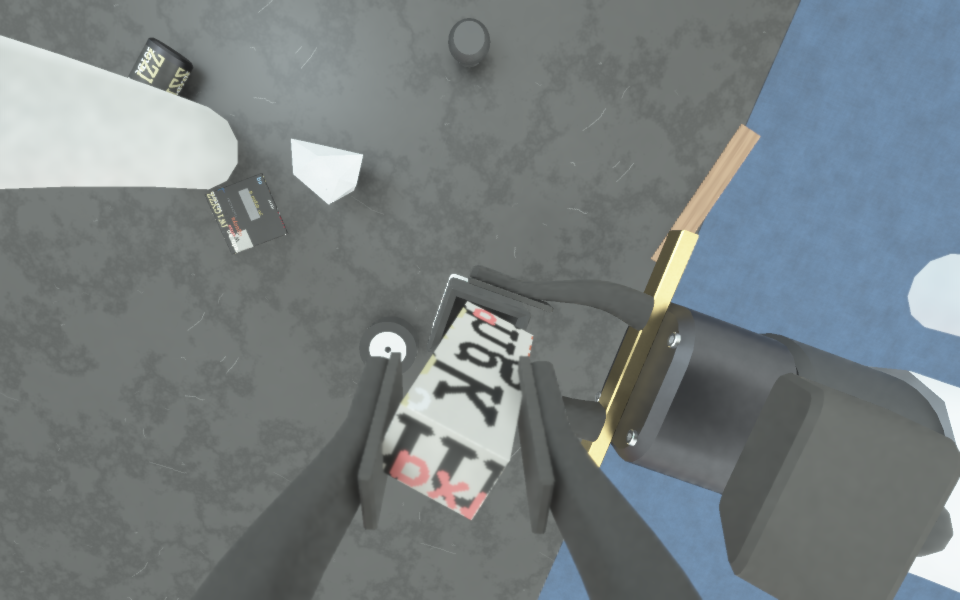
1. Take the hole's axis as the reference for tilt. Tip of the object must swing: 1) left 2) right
1
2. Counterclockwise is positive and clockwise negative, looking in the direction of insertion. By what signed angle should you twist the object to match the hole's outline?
+6°
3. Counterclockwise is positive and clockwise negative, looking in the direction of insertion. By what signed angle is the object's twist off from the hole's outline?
-6°
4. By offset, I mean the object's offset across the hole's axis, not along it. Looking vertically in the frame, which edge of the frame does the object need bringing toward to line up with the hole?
The bottom edge
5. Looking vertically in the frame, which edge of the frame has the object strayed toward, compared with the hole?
The top edge
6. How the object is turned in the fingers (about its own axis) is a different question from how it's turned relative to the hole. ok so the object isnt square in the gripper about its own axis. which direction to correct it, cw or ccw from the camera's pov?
ccw
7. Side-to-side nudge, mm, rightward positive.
-1 mm
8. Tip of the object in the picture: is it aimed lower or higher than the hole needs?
higher
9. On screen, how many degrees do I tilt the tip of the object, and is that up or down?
10°, down
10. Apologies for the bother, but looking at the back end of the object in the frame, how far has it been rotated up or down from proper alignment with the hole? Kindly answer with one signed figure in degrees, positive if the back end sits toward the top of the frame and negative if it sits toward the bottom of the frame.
-10°
